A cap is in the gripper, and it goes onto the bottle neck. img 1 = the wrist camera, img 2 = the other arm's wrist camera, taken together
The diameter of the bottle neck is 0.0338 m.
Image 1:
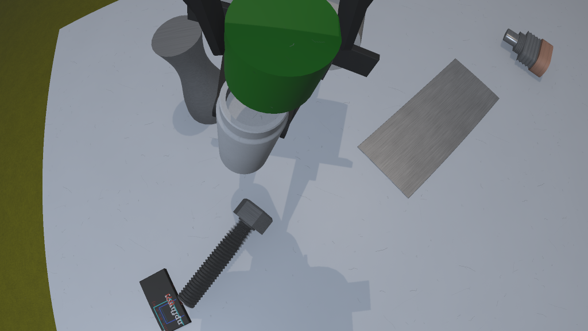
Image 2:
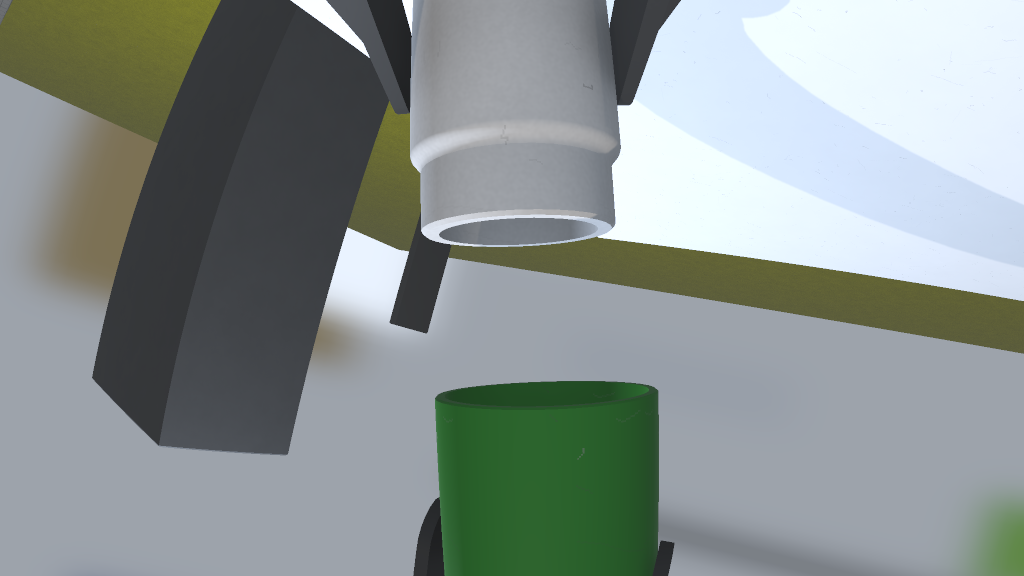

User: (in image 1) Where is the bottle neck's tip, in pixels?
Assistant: (255, 98)
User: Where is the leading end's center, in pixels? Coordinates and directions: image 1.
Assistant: (271, 70)
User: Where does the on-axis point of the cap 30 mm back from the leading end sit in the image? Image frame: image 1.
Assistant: (283, 27)
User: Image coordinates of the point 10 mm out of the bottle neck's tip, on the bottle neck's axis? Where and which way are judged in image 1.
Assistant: (257, 89)
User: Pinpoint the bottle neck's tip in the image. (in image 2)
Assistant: (518, 233)
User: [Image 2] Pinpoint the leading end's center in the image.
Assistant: (546, 391)
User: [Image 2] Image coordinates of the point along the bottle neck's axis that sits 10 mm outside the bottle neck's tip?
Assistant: (520, 290)
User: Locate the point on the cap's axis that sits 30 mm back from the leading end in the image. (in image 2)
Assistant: (550, 557)
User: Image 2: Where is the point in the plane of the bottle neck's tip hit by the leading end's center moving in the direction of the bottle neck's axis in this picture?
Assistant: (539, 230)
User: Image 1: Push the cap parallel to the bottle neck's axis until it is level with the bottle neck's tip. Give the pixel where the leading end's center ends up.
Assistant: (263, 96)
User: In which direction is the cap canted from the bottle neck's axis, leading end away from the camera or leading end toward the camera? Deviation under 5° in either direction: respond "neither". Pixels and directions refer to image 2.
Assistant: neither
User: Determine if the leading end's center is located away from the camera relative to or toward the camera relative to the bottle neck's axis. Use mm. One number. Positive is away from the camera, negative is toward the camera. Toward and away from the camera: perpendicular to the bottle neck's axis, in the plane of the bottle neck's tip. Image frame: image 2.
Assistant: -2
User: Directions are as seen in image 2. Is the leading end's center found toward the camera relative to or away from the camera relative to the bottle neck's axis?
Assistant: toward
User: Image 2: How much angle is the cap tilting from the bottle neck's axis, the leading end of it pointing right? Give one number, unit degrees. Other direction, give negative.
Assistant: 0
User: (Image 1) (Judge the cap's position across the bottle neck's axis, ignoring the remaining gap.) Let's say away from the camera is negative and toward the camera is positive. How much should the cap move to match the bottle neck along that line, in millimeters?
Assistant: +2 mm
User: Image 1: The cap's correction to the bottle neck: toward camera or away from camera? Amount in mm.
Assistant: Toward camera, 2 mm.
